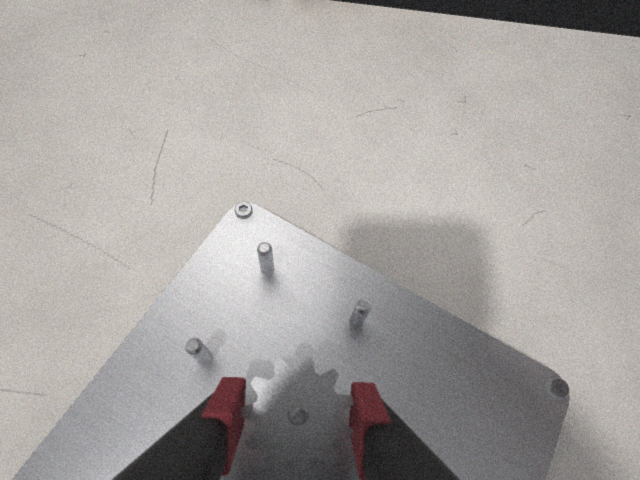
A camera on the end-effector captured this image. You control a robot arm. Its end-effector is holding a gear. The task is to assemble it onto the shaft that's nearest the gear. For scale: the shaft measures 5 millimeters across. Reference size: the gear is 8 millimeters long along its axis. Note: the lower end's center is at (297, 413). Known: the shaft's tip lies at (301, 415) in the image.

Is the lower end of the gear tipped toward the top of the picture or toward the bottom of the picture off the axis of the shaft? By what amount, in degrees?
up, 6 deg

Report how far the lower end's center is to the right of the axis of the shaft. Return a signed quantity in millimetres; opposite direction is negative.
-1

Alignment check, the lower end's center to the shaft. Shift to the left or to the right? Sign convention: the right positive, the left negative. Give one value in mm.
1

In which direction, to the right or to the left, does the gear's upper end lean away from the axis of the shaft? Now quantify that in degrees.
0 deg

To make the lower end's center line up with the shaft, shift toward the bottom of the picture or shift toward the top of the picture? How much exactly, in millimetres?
down, 1 mm
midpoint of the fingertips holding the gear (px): (297, 404)
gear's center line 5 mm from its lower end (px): (297, 413)
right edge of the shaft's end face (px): (306, 415)
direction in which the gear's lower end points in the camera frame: [-0.05, 0.34, 0.94]
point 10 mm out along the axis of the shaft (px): (301, 412)

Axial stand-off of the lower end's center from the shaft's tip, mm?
Hard to tell from nearly end-on: probably 0 to 13 mm. A look from the side would help.
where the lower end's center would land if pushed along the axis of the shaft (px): (297, 413)
